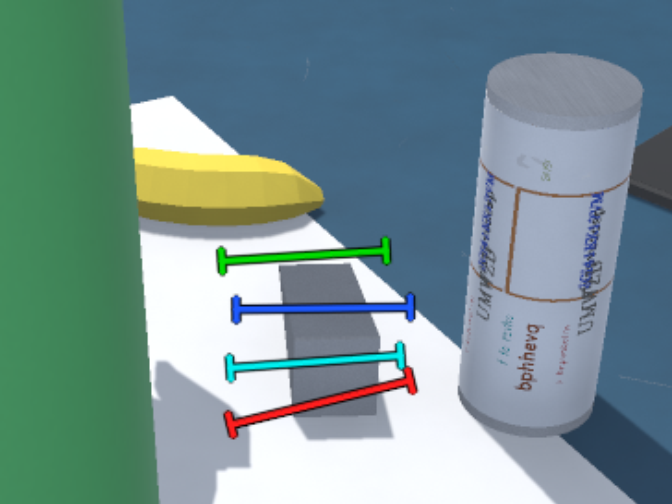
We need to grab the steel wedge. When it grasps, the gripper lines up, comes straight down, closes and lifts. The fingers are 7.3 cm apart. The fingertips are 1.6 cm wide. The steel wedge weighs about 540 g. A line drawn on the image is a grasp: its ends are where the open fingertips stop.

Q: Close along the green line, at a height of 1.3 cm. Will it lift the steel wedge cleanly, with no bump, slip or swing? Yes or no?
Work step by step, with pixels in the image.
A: Open fingertips: (221, 261) and (386, 250)
Way in: clear.
Between the pads: nothing. They close 0.5 cm short of it.
Answer: No
